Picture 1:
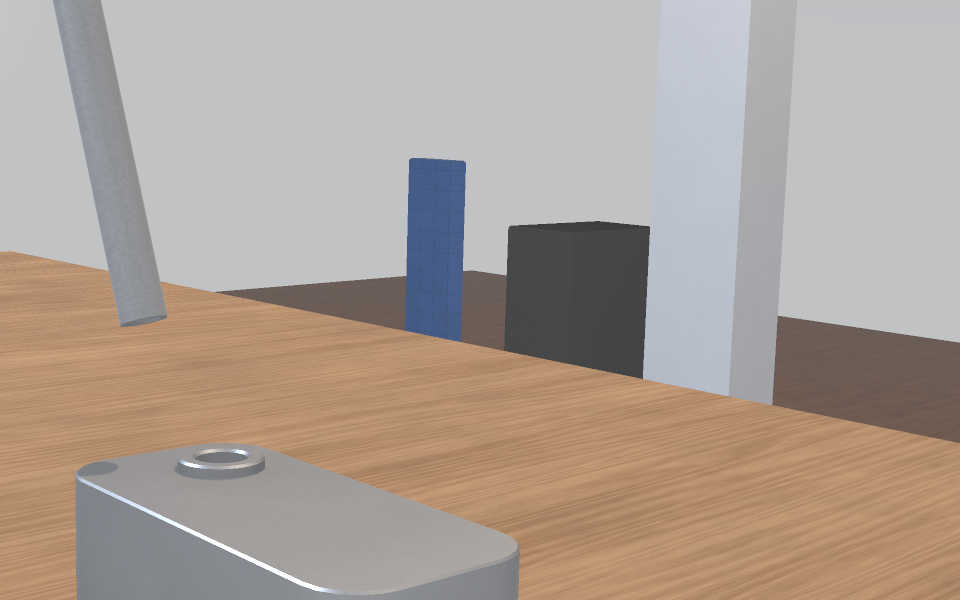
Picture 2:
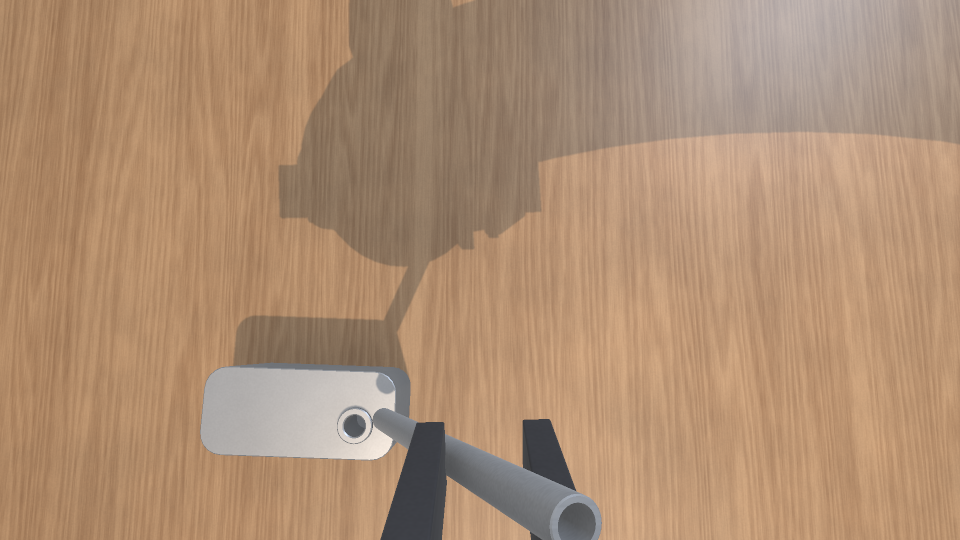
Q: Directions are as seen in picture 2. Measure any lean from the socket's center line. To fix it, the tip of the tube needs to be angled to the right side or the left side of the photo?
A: It needs to be angled to the right side.
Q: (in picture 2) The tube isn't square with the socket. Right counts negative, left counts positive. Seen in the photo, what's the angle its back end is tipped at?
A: -20°
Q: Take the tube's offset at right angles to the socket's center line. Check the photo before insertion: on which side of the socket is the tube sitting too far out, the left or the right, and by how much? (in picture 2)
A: The right, 14.5 mm
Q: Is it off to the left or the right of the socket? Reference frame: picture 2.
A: right
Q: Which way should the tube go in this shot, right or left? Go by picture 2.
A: It should go left.
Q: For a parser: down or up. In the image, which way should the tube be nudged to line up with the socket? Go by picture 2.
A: down
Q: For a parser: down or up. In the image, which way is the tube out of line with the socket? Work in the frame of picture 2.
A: up
